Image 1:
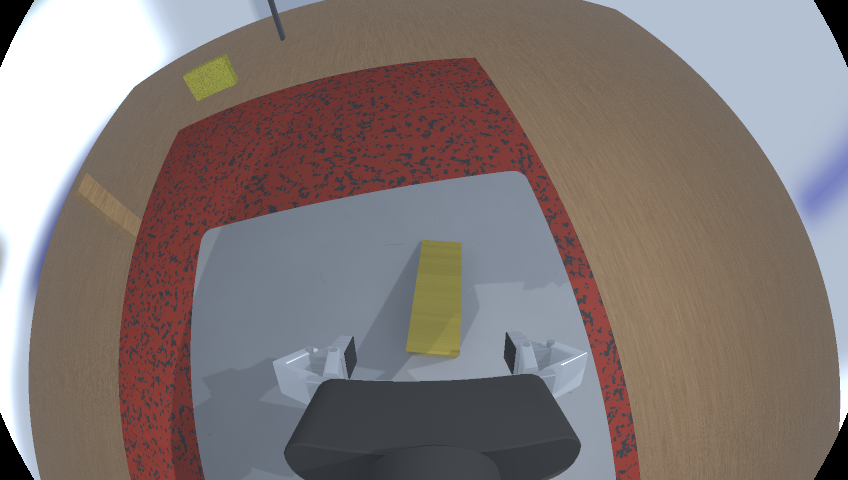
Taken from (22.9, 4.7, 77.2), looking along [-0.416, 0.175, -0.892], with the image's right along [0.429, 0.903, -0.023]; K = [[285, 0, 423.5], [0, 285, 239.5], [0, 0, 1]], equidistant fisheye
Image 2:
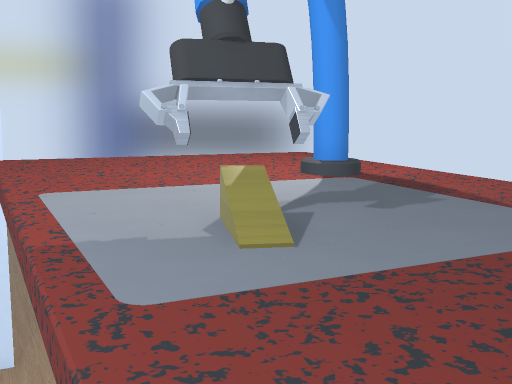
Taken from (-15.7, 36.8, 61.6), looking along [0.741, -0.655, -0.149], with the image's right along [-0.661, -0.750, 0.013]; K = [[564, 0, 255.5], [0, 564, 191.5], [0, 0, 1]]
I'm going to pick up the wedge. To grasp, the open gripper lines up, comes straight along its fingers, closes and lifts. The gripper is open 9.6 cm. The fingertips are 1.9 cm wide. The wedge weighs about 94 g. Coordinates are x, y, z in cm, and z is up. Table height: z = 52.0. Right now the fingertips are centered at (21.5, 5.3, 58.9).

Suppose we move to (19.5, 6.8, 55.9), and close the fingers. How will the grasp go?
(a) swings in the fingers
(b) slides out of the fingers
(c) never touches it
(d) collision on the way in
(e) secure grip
e

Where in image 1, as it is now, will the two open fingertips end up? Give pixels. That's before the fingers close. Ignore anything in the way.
(373, 321) and (498, 317)

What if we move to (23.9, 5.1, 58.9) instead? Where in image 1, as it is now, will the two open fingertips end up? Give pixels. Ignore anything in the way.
(366, 384) and (518, 378)

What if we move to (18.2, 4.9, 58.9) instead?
(333, 306) and (475, 303)

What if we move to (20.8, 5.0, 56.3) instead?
(357, 345) and (488, 342)

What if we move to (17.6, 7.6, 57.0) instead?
(371, 291) and (499, 287)
